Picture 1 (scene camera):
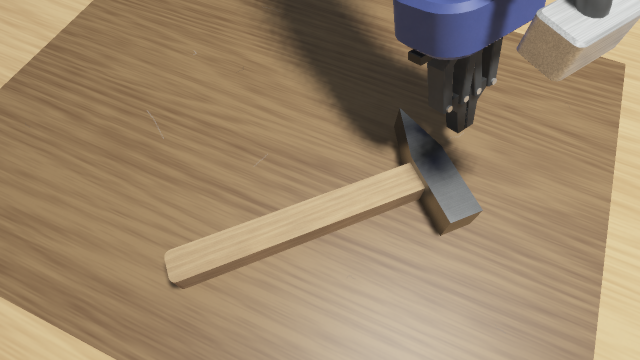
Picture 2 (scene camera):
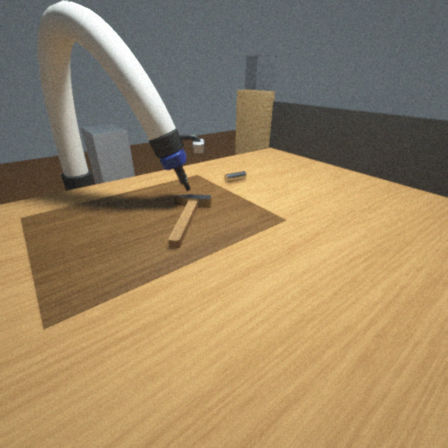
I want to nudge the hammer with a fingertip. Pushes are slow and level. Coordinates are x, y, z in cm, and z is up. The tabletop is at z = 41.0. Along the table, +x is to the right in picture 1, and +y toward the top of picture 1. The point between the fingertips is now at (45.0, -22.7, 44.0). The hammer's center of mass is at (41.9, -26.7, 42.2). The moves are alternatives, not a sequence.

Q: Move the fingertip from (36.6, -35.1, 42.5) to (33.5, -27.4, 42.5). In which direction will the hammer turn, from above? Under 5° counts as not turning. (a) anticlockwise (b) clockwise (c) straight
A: b

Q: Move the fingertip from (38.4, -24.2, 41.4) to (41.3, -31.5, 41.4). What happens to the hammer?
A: It slides, and turns counterclockwise by about 55° (seen from above).

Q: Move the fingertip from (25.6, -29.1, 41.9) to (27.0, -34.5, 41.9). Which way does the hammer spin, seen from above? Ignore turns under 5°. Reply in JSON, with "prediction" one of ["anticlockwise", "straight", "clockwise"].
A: {"prediction": "anticlockwise"}

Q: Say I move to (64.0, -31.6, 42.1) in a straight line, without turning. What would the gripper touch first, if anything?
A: Nothing

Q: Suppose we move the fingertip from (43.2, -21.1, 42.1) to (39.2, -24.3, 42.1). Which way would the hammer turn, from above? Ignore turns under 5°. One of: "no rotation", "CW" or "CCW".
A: CCW

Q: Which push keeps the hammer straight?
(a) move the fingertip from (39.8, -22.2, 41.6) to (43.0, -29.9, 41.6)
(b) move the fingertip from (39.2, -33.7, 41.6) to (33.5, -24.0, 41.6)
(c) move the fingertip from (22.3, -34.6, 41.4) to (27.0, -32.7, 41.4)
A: (c)

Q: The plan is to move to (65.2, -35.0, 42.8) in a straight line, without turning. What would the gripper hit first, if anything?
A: Nothing

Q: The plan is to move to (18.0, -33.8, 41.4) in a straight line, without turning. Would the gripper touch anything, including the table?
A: Yes.

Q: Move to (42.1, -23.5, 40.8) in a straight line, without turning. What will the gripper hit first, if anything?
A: The hammer

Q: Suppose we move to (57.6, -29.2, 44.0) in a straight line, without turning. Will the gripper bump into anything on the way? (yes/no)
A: no

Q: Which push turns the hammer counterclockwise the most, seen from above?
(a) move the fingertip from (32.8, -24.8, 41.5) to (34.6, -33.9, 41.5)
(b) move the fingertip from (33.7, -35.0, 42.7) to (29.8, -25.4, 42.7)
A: (a)
